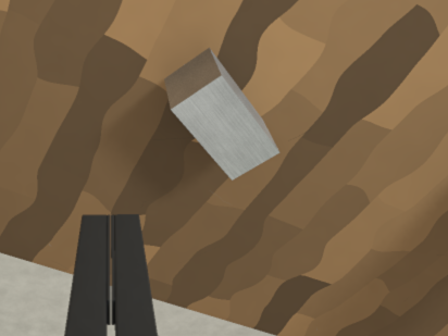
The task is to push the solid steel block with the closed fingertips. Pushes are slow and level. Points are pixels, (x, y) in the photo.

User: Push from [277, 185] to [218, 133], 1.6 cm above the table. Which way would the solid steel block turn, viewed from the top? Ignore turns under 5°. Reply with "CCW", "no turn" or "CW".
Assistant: CW
